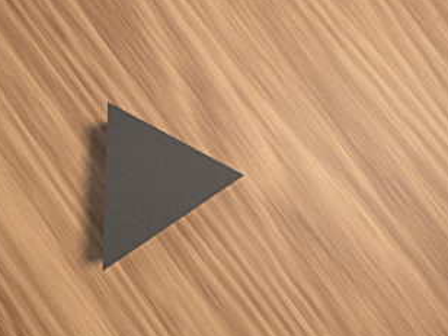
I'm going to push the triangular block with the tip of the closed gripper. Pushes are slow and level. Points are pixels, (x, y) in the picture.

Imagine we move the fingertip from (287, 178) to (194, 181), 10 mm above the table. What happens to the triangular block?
It slides along with almost no turn.
